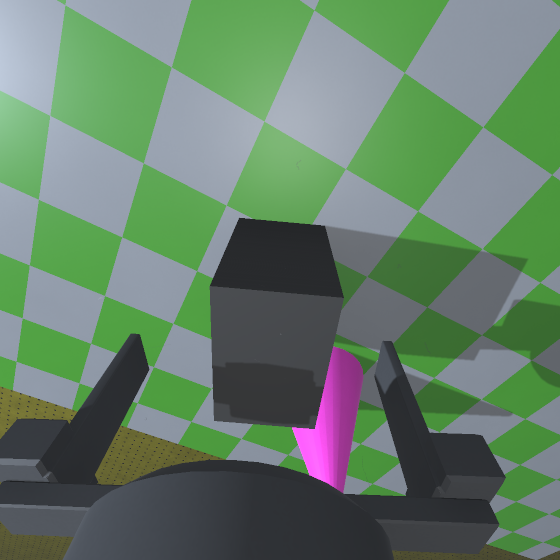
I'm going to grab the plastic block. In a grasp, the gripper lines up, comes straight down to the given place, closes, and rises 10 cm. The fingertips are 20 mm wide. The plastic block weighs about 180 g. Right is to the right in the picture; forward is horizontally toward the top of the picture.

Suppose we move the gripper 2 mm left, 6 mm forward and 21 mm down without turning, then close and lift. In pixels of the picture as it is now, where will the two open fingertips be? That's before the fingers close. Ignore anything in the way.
(157, 309) and (365, 315)

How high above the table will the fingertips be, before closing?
34 mm

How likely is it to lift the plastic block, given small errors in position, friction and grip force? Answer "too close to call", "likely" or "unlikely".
likely
